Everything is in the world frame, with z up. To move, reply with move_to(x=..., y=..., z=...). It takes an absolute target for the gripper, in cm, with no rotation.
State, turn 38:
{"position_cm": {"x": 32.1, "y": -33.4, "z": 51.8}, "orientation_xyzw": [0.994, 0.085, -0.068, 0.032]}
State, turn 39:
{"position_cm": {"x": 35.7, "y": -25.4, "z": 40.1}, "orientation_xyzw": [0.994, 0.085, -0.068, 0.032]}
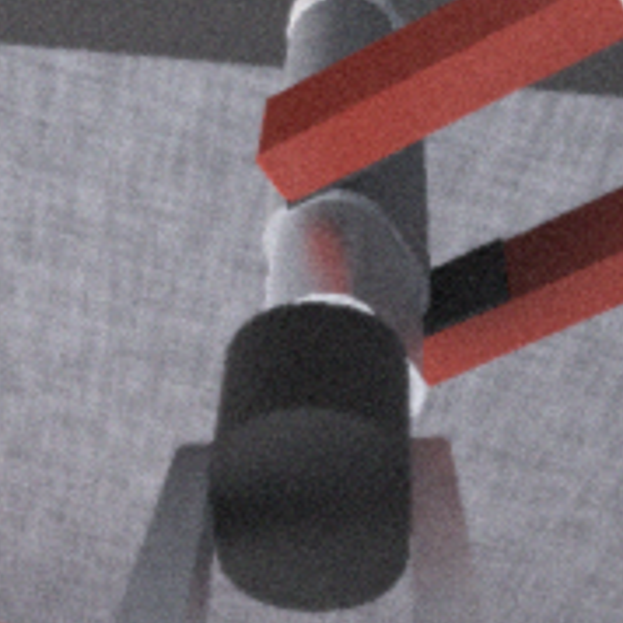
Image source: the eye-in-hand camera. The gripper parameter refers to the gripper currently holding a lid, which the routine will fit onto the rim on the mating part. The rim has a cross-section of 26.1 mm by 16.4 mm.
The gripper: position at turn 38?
{"x": 32.1, "y": -33.4, "z": 51.8}
